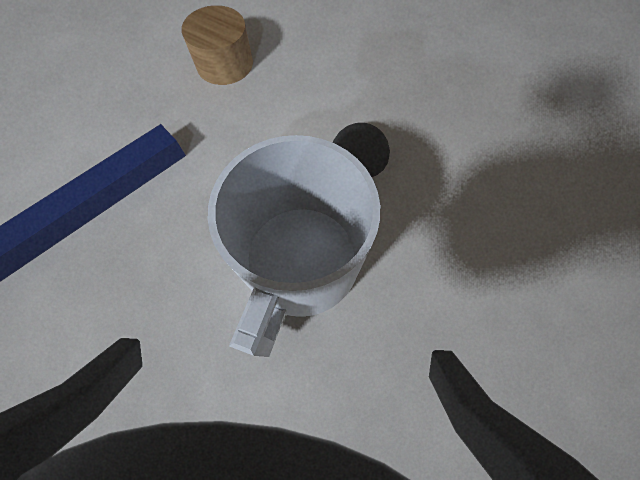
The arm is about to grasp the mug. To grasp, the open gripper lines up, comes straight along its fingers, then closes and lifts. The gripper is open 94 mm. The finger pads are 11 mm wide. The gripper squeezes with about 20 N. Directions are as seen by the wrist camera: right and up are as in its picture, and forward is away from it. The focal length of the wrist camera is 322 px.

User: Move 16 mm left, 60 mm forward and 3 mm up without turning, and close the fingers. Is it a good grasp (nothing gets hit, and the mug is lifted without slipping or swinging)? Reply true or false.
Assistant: true
